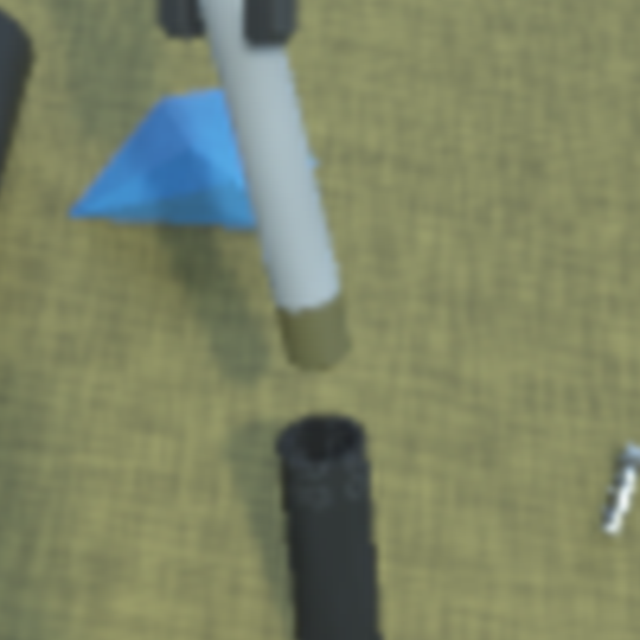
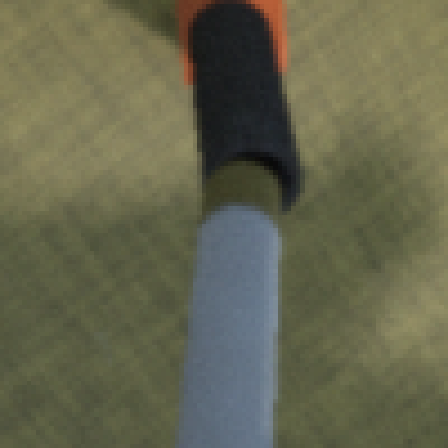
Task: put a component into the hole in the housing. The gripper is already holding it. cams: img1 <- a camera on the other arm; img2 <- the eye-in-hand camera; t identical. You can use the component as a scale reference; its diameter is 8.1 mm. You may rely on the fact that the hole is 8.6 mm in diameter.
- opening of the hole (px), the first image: [321, 438]
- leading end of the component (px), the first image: [320, 357]
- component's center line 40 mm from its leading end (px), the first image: [251, 64]
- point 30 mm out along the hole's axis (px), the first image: [298, 229]
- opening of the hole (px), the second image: [252, 183]
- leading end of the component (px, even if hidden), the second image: [242, 190]
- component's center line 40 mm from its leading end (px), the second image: [225, 436]
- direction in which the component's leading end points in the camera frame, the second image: [0.05, -0.51, 0.86]
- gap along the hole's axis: 8.7 mm
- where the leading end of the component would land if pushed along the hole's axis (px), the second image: [236, 150]
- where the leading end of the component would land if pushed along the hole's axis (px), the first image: [326, 415]
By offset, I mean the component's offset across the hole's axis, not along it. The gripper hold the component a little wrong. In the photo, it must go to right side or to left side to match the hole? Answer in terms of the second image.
Right side
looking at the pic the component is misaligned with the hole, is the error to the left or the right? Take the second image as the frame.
to the left
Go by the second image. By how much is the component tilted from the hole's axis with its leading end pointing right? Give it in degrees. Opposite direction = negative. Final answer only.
6
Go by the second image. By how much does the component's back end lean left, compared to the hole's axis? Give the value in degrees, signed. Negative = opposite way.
6
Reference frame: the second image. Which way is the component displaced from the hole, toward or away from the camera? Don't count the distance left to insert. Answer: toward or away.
toward
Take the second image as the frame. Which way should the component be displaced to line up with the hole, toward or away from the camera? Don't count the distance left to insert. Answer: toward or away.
away
